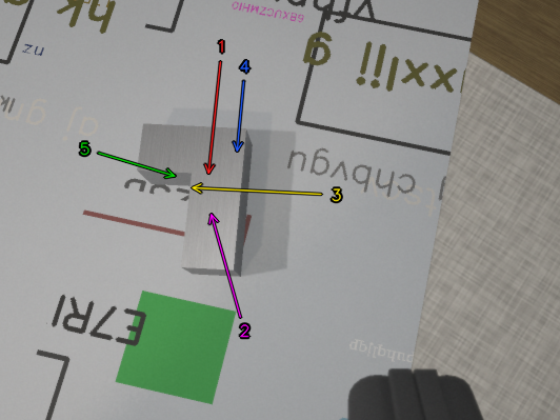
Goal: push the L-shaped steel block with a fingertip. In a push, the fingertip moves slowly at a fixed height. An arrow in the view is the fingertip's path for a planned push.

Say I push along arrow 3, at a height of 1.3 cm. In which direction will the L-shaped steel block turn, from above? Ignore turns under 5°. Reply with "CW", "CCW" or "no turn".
no turn
